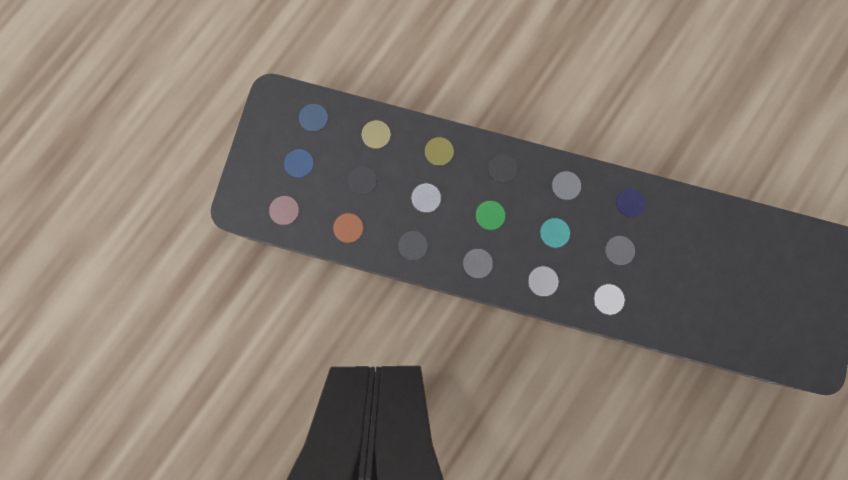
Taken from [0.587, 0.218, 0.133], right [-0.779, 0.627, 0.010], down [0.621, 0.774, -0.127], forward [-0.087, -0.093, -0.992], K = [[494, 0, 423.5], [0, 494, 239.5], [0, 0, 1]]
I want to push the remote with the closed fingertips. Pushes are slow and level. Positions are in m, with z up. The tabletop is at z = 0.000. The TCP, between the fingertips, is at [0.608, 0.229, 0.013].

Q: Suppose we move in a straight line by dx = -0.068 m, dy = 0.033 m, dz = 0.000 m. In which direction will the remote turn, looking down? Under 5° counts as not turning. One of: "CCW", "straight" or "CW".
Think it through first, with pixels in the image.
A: The push goes from [377, 395] to [682, 323].
In the image, it goes mostly right.
The center of mass is at [531, 233]. Projected to the push's height, it's at [535, 230].
The push's line passes below the center of mass.
Pushing right, below the center of mass, turns it counterclockwise.
Answer: CCW
